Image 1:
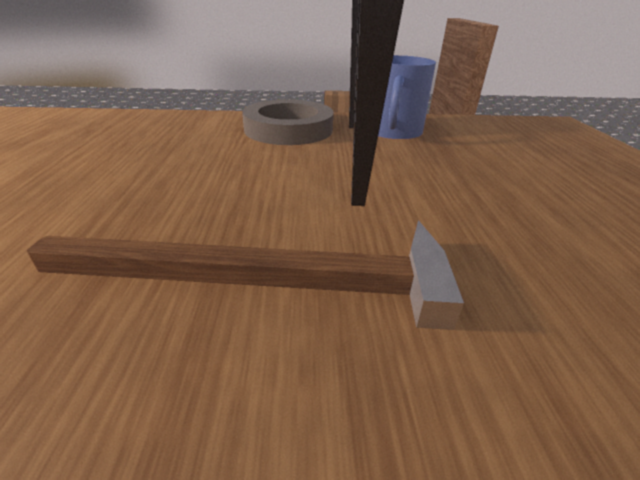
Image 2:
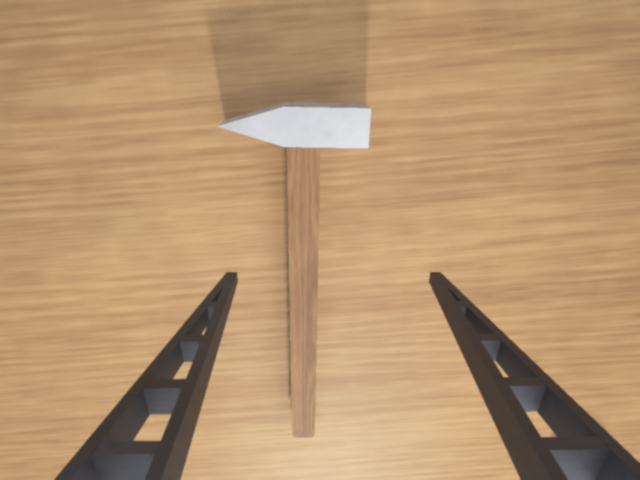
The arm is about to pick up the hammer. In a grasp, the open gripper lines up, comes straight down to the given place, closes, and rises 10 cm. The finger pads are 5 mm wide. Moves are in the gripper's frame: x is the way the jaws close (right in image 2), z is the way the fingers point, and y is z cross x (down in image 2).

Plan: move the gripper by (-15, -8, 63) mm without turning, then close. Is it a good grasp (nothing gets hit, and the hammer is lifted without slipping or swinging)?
No.

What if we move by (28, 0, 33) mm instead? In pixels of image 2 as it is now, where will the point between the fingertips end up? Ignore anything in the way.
(385, 243)

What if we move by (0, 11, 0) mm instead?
(333, 298)

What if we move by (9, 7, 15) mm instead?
(350, 272)

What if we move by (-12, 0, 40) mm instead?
(307, 237)

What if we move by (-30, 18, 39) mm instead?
(273, 268)

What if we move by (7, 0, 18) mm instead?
(347, 256)

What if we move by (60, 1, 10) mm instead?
(464, 268)

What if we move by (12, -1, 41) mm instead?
(352, 235)
